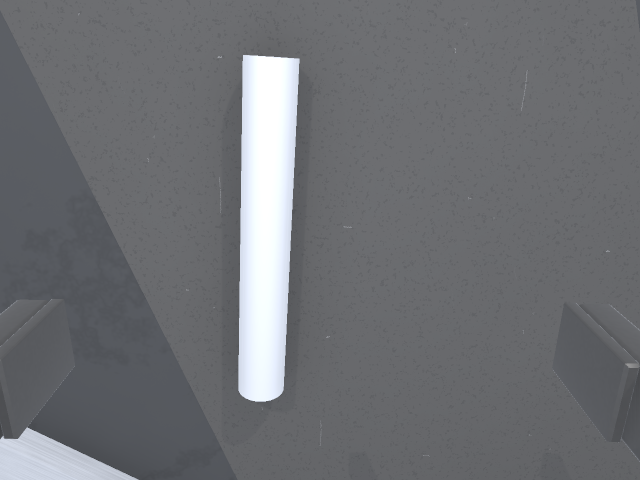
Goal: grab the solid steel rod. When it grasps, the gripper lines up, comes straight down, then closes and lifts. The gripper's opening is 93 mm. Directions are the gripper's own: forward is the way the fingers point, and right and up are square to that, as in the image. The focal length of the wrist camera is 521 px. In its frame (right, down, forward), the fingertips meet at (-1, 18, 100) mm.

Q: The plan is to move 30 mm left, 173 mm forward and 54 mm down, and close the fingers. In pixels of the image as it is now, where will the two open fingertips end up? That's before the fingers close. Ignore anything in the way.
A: (173, 259) and (346, 260)

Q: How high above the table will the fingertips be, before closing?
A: 9 mm

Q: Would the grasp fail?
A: No

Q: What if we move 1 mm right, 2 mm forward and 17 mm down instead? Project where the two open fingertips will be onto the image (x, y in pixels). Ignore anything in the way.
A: (89, 399) and (543, 402)

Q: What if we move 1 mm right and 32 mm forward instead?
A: (134, 267) and (506, 270)

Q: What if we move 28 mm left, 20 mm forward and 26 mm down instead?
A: (7, 383) and (388, 386)

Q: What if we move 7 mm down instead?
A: (76, 364) and (550, 367)

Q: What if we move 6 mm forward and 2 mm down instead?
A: (85, 326) and (542, 329)
